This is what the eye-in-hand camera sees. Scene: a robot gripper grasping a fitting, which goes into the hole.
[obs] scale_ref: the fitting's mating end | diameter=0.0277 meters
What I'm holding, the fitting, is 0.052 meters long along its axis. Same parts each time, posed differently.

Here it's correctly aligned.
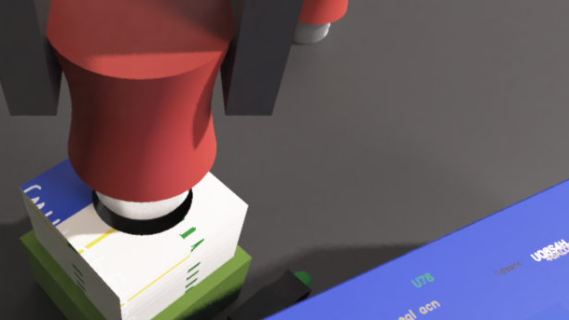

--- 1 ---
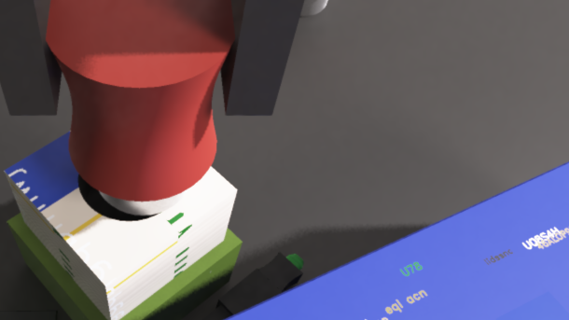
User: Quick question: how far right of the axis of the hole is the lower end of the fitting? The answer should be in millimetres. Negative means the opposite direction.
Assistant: 3.9
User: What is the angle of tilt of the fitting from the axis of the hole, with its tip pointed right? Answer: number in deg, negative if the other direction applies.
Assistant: 0
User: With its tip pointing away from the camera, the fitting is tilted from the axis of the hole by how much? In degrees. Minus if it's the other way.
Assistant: 0
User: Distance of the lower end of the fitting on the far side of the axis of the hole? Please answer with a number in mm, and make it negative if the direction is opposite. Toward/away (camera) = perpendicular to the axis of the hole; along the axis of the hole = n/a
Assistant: -0.2
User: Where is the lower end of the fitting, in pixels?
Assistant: (143, 177)
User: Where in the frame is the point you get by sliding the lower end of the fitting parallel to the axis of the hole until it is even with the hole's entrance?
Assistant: (143, 177)

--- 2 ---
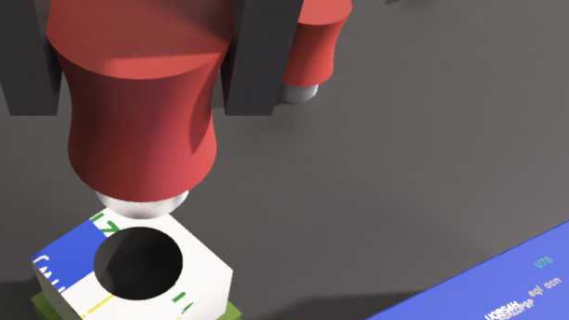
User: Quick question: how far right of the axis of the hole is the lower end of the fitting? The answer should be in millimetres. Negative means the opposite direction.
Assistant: 3.3
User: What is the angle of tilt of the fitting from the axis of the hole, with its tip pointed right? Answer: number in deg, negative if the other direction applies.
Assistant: -2
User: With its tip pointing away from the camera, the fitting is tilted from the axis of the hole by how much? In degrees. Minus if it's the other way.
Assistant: 3
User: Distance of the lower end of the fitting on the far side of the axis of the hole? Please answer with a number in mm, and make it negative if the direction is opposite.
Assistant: 6.2
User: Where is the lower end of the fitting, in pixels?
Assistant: (142, 182)
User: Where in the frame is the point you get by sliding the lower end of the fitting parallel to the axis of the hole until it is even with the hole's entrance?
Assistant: (146, 246)

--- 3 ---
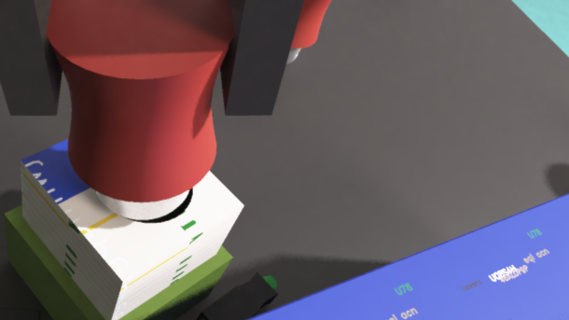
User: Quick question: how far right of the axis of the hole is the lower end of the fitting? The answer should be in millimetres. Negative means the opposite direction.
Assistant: -0.7
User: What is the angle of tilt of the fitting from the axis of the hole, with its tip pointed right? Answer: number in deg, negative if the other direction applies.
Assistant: 10
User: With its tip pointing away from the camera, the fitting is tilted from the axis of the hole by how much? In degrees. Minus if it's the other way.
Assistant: 3
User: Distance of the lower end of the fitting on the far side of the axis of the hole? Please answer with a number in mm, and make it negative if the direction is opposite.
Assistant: -4.4
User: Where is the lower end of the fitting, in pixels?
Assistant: (142, 182)
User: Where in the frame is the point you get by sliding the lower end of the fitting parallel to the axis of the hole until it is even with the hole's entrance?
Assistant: (139, 192)

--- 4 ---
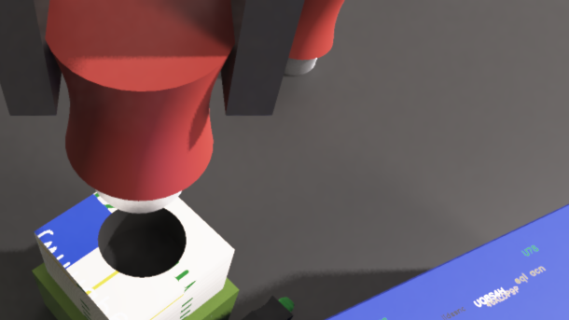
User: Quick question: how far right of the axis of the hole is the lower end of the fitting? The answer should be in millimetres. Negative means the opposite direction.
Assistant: -0.9
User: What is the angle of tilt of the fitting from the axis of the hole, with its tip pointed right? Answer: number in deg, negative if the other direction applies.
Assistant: -1
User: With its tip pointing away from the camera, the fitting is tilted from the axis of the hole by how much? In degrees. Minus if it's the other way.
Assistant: 4
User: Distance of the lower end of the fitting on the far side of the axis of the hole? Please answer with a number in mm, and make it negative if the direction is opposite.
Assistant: 3.4
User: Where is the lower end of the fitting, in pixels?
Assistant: (138, 175)
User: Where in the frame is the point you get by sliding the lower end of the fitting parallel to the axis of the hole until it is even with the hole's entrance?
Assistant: (139, 230)

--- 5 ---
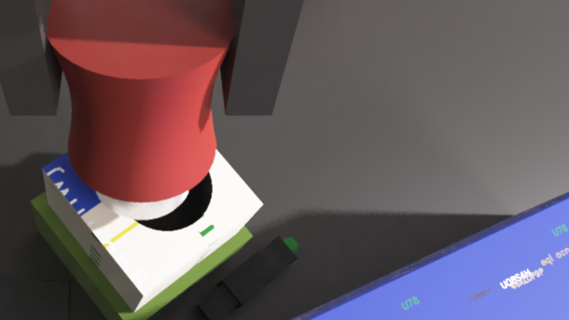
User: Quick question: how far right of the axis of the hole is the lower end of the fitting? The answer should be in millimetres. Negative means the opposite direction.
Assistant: -6.4
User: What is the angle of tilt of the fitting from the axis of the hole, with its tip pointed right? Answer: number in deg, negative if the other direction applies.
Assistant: 11
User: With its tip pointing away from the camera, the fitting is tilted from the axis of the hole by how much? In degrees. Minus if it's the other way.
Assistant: -13
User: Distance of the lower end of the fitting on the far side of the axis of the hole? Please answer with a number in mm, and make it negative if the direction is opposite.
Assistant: -5.0
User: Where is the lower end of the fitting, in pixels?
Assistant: (142, 182)
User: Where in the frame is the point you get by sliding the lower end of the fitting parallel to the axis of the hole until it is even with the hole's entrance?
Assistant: (139, 192)

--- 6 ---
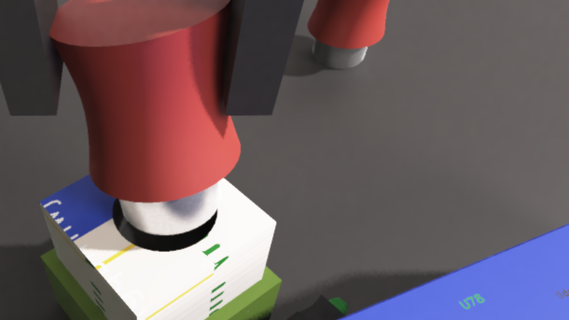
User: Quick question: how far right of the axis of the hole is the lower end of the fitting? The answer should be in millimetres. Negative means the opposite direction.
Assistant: 2.0
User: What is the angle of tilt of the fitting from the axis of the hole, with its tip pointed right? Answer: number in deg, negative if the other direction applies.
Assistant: 7
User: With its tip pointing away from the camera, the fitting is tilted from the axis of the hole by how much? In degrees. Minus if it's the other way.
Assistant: -10
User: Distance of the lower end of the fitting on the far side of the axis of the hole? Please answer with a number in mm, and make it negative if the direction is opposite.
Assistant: -1.1
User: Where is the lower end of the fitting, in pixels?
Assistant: (171, 203)
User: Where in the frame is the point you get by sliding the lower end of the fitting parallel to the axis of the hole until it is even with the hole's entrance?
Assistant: (171, 212)
